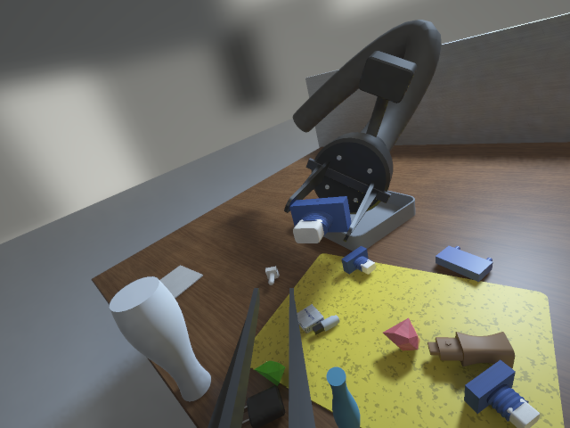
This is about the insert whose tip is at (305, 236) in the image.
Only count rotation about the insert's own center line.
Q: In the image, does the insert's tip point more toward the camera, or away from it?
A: toward

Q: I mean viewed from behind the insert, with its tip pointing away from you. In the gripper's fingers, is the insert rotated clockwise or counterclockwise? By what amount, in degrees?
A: clockwise, 32°

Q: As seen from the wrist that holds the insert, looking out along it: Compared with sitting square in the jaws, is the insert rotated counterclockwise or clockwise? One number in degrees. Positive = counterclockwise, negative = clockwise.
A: -32

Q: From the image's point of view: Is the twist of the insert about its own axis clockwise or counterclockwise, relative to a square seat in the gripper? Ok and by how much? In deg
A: counterclockwise, 32°
